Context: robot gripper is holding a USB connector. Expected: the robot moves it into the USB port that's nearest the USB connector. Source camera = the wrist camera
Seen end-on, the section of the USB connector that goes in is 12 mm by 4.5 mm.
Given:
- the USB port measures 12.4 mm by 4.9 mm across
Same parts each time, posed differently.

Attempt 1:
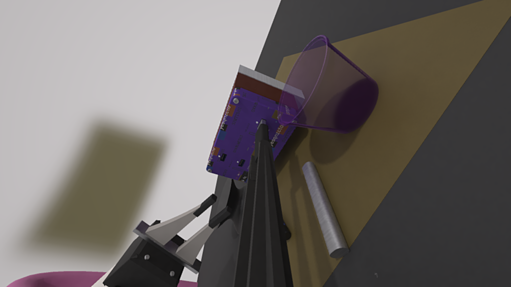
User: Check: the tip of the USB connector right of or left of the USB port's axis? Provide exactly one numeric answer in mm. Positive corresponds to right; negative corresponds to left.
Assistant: 0.0
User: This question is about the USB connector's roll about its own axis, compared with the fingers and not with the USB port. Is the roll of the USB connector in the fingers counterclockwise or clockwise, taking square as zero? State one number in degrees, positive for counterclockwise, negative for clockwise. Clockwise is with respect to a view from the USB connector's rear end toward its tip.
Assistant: 0
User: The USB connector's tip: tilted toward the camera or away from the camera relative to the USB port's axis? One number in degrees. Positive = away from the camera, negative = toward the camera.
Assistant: 0
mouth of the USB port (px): [261, 124]
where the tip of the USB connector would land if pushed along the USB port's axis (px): [261, 124]

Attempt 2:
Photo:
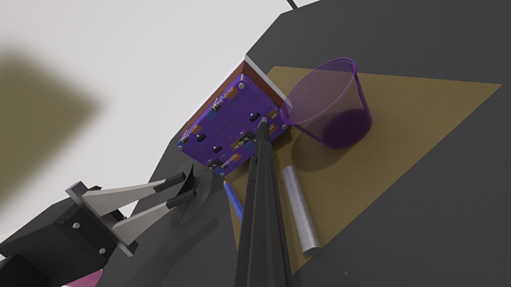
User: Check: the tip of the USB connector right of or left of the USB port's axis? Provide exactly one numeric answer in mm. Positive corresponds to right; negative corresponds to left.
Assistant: 7.9
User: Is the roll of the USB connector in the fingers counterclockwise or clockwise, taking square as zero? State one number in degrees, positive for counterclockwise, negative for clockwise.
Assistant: 0
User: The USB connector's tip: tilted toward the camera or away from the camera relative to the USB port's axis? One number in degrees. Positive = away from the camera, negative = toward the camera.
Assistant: -6
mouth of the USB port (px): [255, 117]
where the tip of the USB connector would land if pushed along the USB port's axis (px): [262, 119]

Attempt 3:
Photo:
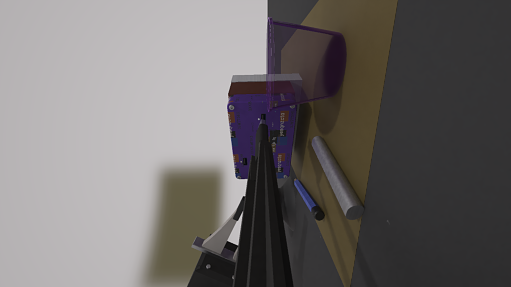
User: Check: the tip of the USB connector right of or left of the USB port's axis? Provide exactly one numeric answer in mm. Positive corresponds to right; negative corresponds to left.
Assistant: -2.4
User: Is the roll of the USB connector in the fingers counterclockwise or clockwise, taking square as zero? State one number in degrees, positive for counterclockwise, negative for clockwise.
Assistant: 5
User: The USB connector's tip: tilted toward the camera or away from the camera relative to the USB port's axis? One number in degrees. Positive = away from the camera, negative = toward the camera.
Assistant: -2
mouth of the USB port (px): [263, 118]
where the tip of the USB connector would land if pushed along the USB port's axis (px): [261, 118]

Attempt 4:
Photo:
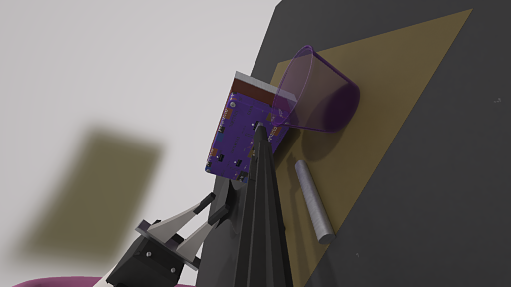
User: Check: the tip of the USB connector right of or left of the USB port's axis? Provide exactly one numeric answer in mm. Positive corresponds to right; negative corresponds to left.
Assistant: 2.2
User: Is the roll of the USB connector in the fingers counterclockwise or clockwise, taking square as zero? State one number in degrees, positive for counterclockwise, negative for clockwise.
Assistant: -1
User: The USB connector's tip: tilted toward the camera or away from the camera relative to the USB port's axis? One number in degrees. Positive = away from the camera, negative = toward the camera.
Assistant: 3
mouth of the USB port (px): [256, 125]
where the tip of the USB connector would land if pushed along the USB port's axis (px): [258, 121]

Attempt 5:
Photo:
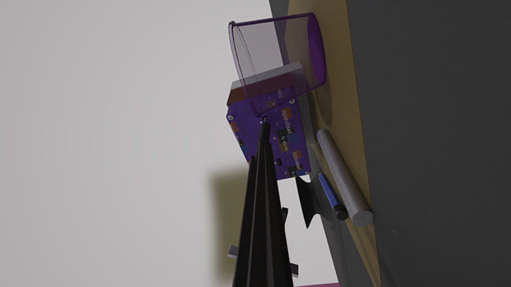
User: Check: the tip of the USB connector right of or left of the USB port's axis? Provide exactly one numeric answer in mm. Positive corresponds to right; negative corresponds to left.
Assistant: 0.0
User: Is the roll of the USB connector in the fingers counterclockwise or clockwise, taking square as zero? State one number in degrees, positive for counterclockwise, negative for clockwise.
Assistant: 9
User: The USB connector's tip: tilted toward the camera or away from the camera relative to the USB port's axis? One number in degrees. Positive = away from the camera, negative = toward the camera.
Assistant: -3
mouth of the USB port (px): [265, 121]
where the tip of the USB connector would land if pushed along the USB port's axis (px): [265, 121]

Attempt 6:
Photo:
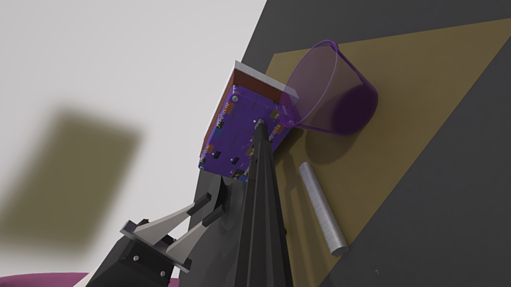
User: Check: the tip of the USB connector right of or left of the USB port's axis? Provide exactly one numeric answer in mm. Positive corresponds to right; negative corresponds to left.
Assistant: 0.1
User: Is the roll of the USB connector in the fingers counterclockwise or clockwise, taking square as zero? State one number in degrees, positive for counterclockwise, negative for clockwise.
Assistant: -5
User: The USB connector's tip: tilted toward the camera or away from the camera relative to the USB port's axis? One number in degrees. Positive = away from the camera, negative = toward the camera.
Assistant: 0
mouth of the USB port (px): [258, 122]
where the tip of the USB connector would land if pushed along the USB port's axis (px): [259, 122]

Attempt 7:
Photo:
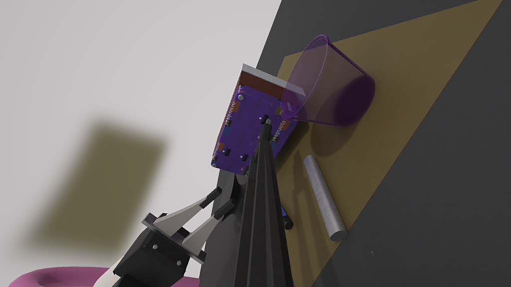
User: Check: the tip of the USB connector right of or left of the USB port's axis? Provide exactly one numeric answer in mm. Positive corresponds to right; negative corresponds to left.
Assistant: 3.0
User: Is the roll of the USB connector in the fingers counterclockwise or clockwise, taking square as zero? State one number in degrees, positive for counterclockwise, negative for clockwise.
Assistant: 8
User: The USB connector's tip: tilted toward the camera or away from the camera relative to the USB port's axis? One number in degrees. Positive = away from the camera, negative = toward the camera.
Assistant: -1
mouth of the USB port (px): [264, 119]
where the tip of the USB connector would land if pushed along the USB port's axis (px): [267, 117]
